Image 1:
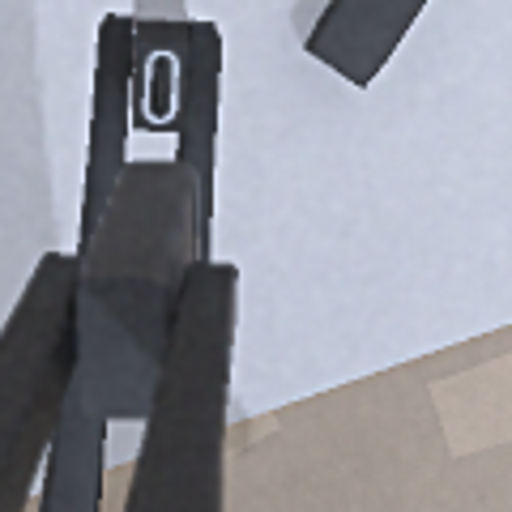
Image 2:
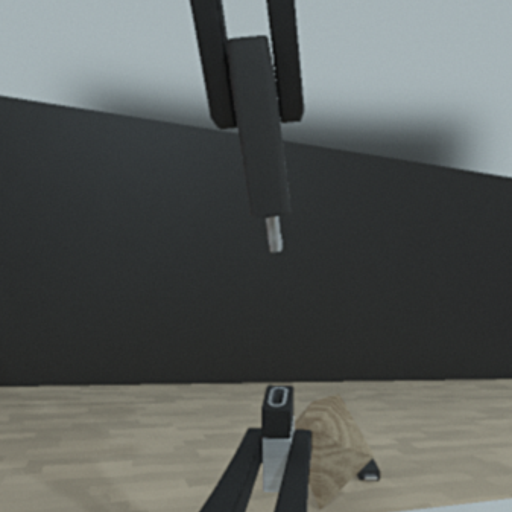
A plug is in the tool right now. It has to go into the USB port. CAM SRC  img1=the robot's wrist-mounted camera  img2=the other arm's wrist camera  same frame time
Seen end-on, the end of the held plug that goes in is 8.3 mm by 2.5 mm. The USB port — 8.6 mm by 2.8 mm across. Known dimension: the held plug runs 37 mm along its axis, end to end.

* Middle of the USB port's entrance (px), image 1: [161, 87]
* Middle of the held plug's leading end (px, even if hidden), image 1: [167, 202]
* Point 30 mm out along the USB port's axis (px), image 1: [167, 184]
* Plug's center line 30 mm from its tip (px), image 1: [132, 316]
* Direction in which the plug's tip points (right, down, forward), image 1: [0.02, -0.31, 0.95]
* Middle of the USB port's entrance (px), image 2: [278, 396]
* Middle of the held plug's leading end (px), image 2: [276, 249]
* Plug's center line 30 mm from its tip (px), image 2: [255, 88]
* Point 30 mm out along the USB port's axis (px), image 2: [276, 272]
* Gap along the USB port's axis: 35 mm
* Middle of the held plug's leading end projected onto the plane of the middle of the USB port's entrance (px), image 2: [277, 396]
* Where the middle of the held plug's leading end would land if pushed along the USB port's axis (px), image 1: [160, 87]
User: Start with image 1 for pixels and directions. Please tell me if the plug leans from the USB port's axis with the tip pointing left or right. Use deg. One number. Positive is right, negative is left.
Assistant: 7
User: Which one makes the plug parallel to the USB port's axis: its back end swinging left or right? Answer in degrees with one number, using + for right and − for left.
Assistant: 7
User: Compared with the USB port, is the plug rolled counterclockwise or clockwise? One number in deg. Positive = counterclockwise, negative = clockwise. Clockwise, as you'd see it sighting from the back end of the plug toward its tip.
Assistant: 5
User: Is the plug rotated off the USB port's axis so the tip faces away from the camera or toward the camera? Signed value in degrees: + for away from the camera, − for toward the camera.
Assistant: 6
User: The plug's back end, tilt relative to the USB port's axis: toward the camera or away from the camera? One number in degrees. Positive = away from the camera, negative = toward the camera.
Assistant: -6
